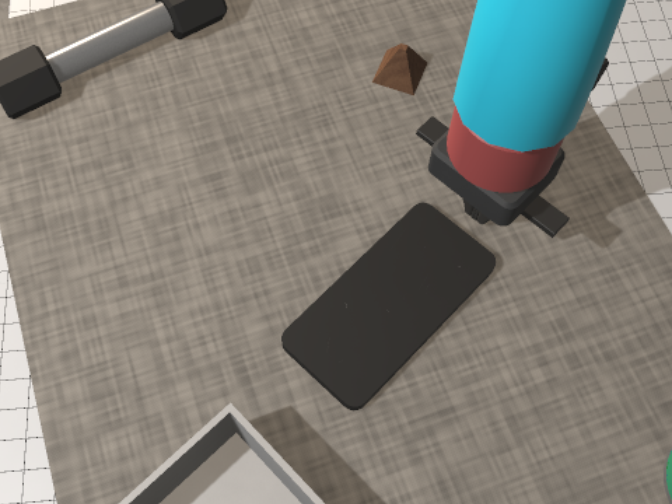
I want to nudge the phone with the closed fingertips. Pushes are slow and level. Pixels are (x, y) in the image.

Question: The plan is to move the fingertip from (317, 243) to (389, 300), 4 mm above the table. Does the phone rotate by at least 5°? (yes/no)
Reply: no
